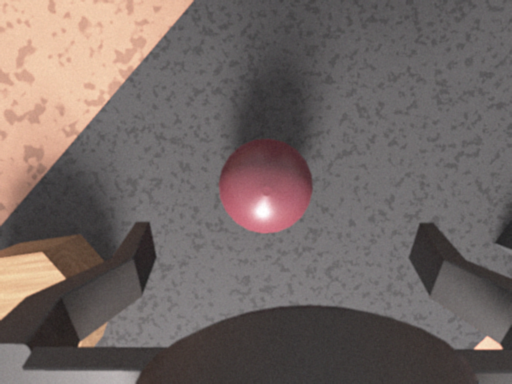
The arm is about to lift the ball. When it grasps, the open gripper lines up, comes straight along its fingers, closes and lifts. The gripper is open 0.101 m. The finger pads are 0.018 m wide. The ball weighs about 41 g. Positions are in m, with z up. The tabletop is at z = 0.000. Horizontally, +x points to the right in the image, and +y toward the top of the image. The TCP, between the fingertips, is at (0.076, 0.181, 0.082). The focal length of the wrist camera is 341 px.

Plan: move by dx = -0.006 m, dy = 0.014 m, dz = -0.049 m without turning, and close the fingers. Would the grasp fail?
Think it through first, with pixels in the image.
Open fingertips: (169, 191) and (361, 191)
Their height above the table: 0.032 m
Way in: clear.
The fingers overlap it by 0.018 m from their tips.
Width at the pads: 0.047 m
Once gripped, the pads press on it about 15° from head-on.
Weight: about 41 g
Center of mass: (265, 186)
The pads can hold that.
Answer: No
